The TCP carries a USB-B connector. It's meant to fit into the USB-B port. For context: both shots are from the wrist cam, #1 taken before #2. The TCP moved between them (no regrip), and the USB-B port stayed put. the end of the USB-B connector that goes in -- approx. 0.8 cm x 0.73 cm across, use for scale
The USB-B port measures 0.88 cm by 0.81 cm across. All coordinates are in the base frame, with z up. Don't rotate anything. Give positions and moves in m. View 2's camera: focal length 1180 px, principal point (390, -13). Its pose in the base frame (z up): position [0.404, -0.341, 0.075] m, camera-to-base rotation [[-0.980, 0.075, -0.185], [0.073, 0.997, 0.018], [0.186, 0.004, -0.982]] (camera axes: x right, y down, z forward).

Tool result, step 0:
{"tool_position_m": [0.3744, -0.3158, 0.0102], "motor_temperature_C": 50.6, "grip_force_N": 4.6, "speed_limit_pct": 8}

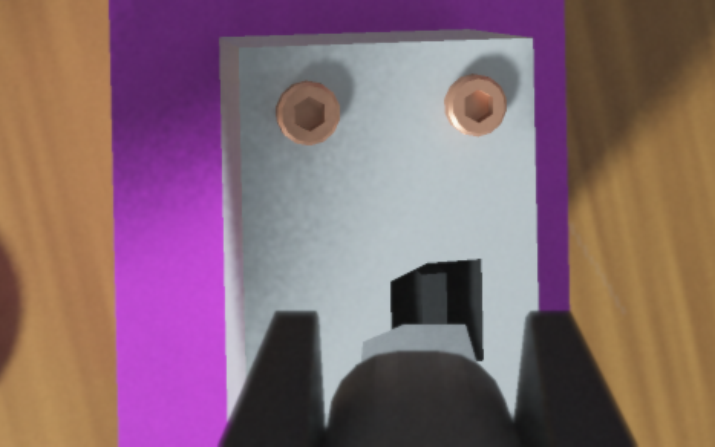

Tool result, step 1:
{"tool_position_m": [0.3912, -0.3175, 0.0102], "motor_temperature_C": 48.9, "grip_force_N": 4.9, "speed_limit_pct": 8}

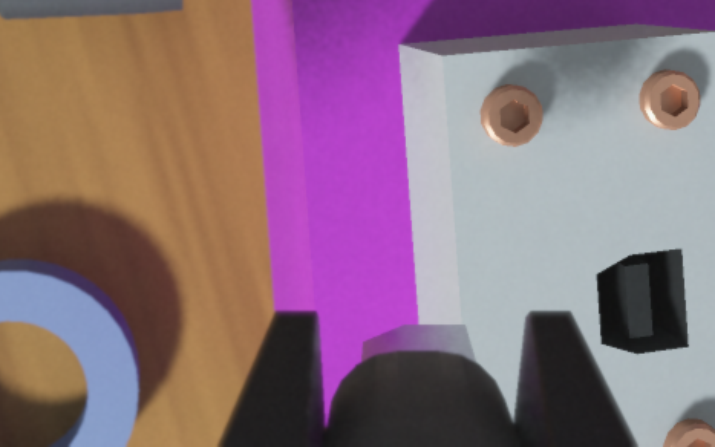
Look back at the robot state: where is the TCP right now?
[0.3912, -0.3175, 0.0102]
